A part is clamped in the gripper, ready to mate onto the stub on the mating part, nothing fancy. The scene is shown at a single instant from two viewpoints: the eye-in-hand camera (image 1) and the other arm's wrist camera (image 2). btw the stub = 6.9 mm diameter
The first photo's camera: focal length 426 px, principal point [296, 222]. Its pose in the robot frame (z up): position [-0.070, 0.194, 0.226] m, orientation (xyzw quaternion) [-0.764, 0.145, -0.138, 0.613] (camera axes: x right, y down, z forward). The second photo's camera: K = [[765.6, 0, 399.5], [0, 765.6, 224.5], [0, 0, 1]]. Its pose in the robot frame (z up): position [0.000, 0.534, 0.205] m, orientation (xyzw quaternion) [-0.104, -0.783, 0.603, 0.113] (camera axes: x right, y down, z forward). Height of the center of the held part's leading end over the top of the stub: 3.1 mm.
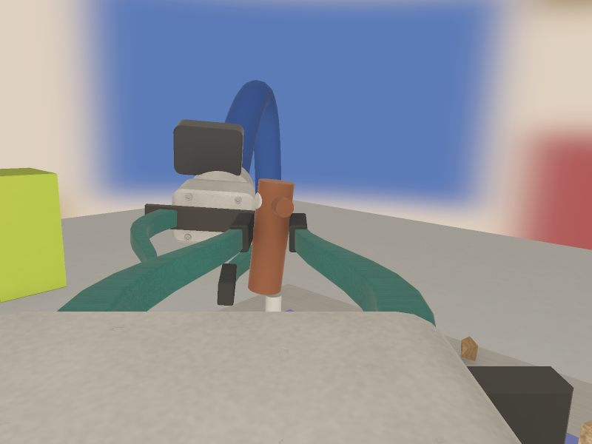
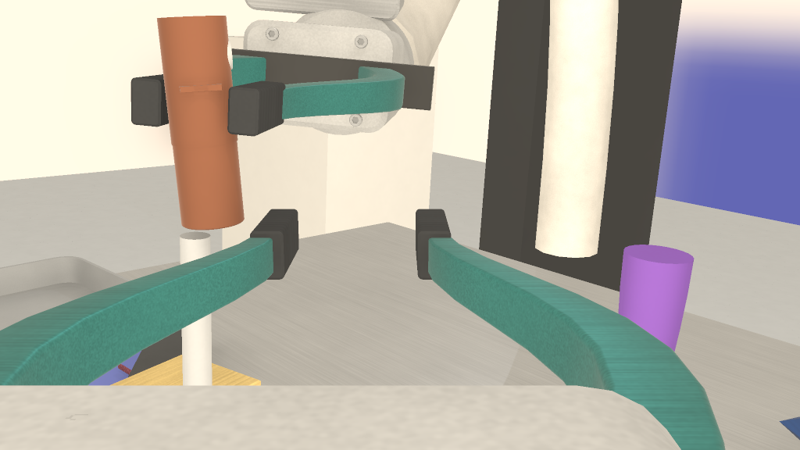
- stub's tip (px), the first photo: [273, 294]
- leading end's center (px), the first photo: [264, 288]
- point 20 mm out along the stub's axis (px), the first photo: [274, 250]
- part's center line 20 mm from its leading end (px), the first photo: [269, 243]
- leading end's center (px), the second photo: [213, 222]
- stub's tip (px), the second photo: [195, 235]
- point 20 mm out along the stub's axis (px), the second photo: [193, 150]
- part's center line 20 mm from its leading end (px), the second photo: [204, 137]
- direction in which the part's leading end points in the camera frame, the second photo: [0.04, 0.97, 0.25]
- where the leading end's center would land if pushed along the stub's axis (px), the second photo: [213, 235]
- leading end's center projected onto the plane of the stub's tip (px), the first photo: [264, 295]
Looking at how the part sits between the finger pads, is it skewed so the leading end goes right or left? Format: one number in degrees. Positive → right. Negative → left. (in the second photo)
7
